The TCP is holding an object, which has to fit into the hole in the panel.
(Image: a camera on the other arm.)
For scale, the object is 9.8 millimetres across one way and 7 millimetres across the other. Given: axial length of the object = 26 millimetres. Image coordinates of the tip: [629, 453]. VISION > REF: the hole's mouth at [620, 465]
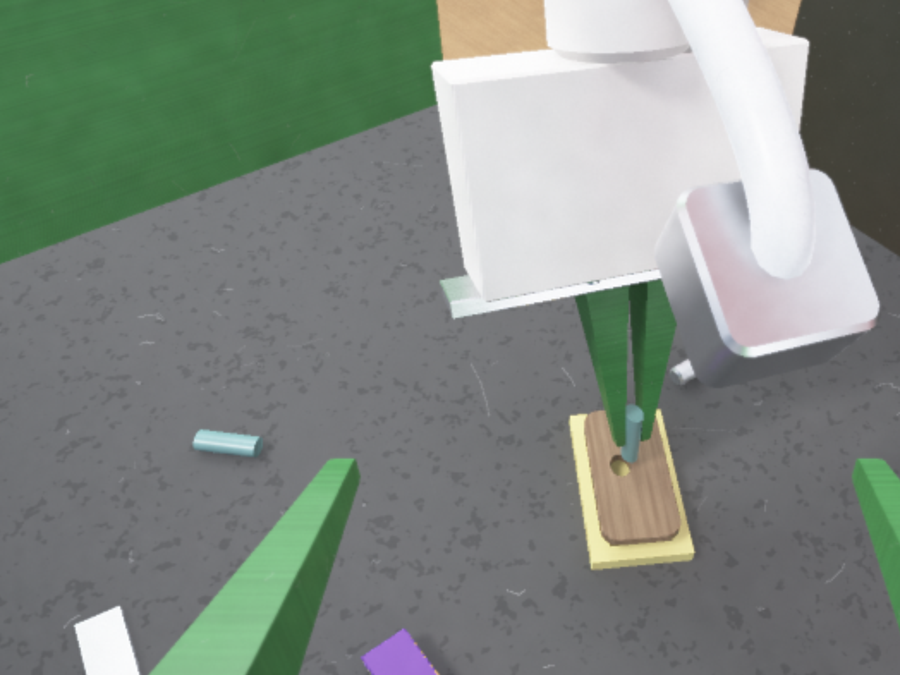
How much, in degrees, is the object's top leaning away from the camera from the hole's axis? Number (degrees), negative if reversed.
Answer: 3
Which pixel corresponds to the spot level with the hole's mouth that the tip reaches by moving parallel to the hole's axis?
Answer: [628, 457]
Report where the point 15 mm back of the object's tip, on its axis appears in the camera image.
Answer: [631, 430]
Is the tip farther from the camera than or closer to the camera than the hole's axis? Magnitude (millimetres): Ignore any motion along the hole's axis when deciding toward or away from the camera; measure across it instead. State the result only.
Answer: 4 mm farther
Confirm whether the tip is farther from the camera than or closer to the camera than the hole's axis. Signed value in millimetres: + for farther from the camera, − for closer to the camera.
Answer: 4
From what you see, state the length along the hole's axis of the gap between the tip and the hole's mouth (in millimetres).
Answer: 3
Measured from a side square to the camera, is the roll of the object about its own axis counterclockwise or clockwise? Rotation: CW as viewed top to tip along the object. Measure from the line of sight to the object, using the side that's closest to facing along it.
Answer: counterclockwise
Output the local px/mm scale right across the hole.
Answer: 2.4
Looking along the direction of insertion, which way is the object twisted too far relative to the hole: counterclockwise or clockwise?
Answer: counterclockwise
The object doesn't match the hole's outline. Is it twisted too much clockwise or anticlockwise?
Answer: anticlockwise
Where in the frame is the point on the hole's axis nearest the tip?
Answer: [621, 461]
